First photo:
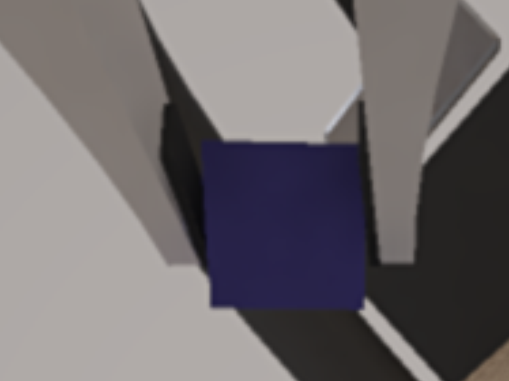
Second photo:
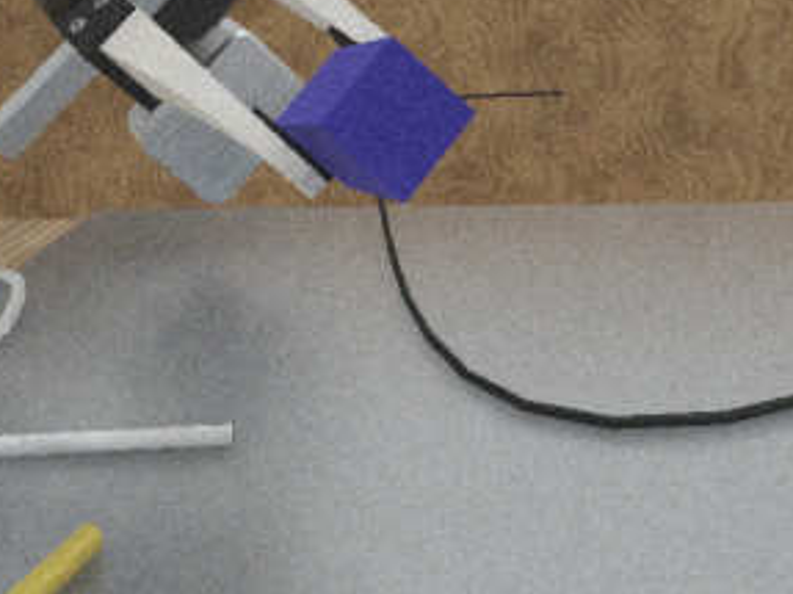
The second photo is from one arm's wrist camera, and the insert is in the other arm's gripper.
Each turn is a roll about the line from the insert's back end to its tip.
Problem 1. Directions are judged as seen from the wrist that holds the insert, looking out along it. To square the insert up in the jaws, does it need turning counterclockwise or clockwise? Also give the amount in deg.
Counterclockwise, 2 degrees
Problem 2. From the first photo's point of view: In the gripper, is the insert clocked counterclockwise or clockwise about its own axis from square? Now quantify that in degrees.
Clockwise, 2 degrees
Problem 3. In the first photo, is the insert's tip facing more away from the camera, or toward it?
Away
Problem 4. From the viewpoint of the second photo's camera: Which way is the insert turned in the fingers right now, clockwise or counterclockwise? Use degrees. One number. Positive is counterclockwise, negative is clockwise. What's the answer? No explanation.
2
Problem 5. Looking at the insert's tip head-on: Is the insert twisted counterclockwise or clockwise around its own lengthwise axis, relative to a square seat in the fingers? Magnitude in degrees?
Counterclockwise, 2 degrees
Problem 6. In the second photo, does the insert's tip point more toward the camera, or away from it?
Toward
